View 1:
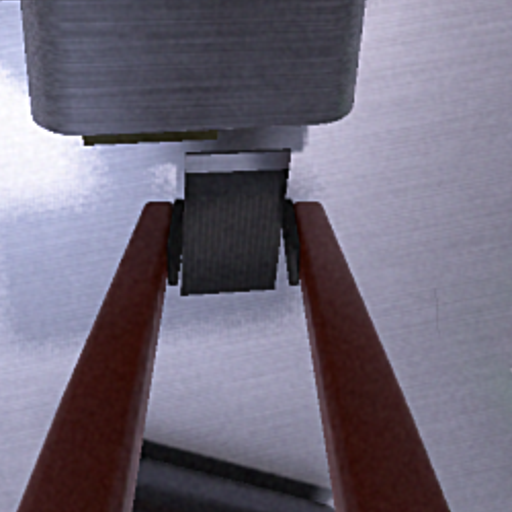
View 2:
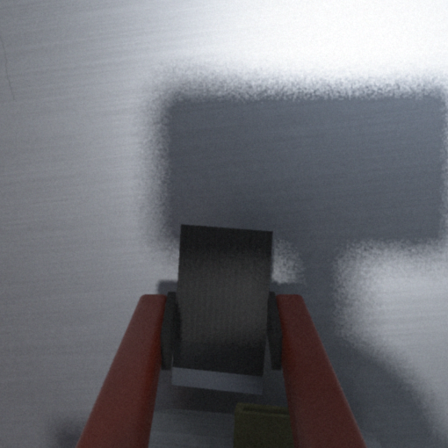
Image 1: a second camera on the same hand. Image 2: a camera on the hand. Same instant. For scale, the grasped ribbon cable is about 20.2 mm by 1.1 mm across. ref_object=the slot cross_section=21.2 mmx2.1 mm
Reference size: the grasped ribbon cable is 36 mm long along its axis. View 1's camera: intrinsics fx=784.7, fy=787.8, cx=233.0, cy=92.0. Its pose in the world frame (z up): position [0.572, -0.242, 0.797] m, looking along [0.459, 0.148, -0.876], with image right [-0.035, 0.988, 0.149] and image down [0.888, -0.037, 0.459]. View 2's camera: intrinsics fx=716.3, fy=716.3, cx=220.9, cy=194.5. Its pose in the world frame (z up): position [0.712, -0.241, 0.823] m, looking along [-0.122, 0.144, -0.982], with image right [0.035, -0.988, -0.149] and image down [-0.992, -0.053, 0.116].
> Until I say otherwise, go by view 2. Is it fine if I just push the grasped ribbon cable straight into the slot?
Not yet. Swing the grasped ribbon cable's rear end 3° nearer to the camera, pivoting on its tip. Move the grasped ribbon cable 0.017 m to the right and 0.001 m nearer to the camera. Then slide it straight in.

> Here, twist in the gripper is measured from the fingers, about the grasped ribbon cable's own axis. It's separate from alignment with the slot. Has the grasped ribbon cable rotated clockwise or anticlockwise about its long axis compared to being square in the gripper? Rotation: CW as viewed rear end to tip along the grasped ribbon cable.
clockwise
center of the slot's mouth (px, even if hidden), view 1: (150, 135)
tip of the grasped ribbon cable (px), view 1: (238, 151)
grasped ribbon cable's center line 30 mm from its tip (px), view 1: (229, 271)
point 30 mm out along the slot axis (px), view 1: (152, 263)
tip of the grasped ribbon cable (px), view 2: (216, 388)
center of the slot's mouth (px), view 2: (291, 412)
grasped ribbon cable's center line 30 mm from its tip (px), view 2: (224, 254)
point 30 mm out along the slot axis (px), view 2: (297, 278)
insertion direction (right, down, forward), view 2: [-0.04, 0.99, 0.12]
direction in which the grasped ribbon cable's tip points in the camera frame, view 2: [-0.06, 1.00, 0.07]
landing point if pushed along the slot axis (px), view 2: (216, 406)
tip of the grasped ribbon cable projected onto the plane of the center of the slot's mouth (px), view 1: (239, 133)

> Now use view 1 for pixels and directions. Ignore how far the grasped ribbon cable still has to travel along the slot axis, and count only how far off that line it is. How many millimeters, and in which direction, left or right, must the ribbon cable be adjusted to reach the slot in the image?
17 mm, left

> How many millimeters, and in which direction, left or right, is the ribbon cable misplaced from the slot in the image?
17 mm, right
